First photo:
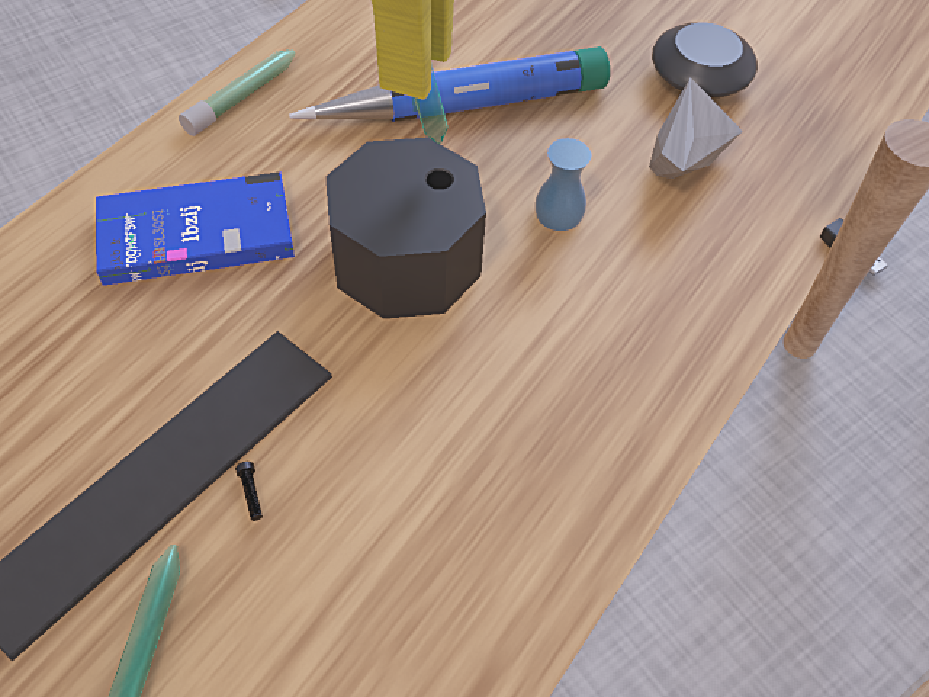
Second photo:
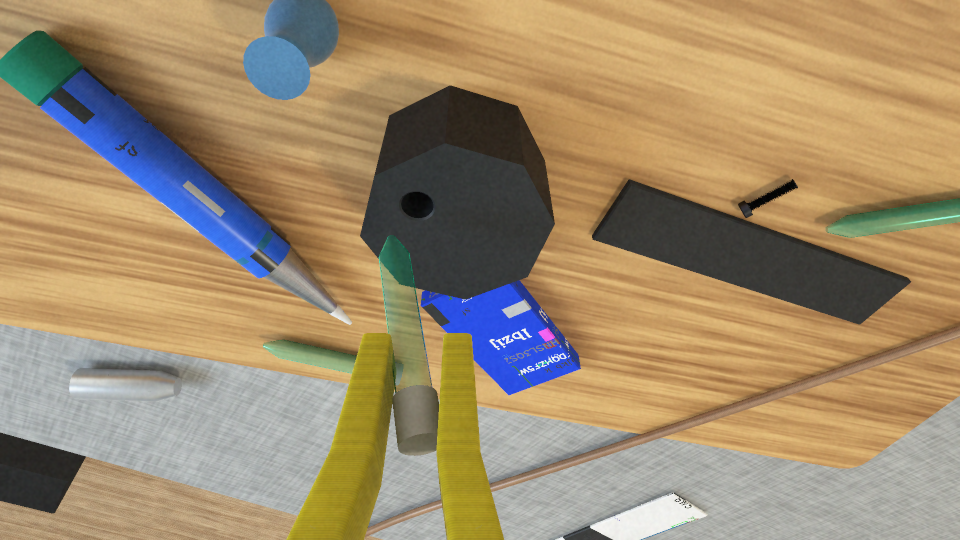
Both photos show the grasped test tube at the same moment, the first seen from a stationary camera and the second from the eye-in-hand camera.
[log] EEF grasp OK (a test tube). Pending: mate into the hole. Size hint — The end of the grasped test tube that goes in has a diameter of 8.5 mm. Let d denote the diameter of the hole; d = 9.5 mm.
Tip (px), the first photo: [439, 141]
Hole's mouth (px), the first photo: [439, 178]
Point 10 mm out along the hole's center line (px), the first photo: [439, 158]
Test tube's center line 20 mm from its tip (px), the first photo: [429, 105]
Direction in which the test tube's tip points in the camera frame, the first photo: [0.15, 0.42, 0.90]
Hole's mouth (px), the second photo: [417, 206]
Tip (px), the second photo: [391, 237]
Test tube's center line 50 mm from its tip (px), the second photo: [414, 391]
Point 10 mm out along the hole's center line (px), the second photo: [414, 227]
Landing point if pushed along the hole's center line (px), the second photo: [395, 213]
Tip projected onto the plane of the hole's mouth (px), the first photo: [438, 164]

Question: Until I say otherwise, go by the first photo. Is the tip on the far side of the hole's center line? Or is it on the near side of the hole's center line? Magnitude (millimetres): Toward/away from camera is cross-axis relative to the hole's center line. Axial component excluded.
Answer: Far side, 7.0 mm

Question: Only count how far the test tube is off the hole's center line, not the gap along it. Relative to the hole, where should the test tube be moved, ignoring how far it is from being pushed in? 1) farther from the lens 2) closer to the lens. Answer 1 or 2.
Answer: 2

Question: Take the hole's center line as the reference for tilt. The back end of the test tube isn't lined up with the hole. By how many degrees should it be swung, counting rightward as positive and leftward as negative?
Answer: +10°

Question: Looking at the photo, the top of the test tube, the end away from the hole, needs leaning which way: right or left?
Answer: right

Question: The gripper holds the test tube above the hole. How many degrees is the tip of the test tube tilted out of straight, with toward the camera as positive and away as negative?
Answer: -9°

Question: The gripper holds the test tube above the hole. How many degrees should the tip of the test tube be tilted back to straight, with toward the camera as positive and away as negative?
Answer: +9°
